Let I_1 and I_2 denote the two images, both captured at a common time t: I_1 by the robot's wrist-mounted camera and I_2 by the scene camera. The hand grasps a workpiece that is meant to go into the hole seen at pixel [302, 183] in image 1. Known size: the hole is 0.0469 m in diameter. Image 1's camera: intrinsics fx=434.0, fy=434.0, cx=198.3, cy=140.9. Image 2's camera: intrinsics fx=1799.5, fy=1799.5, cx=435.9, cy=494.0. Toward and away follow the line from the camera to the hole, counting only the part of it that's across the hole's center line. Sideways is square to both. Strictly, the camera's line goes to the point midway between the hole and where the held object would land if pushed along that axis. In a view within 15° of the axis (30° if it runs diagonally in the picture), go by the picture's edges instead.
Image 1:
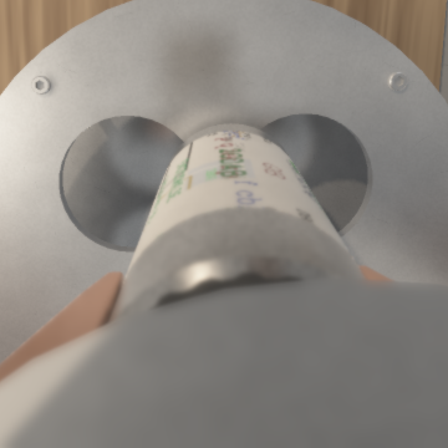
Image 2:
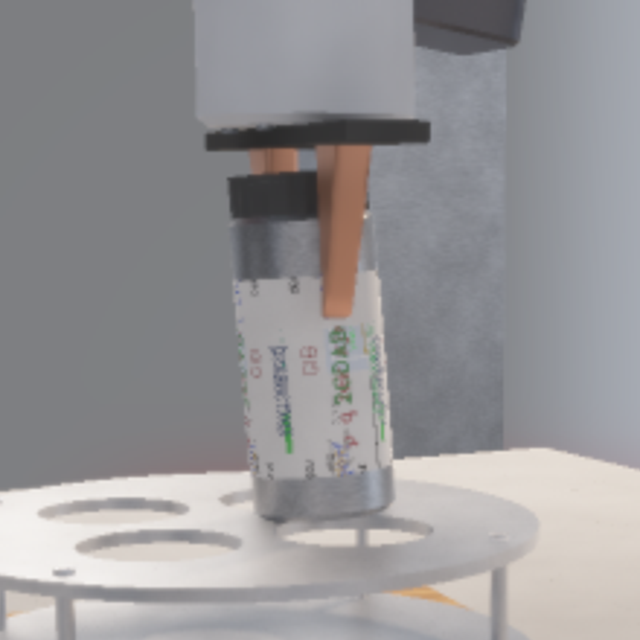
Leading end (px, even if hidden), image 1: (230, 186)
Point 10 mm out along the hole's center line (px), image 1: (310, 192)
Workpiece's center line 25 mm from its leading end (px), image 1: (233, 217)
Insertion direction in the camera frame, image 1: [0.00, -0.17, 0.99]
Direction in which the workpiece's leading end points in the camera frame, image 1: [0.04, -0.23, 0.97]
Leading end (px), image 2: (325, 510)
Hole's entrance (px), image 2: (353, 530)
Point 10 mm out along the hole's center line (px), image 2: (353, 496)
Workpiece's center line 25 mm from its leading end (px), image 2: (318, 429)
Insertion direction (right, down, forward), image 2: [0.00, 0.99, 0.17]
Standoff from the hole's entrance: 2 mm
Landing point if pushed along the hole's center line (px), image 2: (325, 516)
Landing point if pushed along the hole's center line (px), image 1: (229, 185)
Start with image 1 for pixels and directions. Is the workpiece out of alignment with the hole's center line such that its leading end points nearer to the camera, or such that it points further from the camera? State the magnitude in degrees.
2 degrees nearer
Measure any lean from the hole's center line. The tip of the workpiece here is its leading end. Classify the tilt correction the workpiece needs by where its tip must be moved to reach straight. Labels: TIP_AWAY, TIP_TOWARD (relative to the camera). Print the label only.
TIP_AWAY
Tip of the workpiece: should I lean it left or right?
Left.
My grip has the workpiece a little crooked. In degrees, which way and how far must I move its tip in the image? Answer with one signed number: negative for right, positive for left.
4°
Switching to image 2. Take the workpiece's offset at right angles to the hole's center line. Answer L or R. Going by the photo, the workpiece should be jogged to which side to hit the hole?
R
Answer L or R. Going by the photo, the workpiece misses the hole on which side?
L
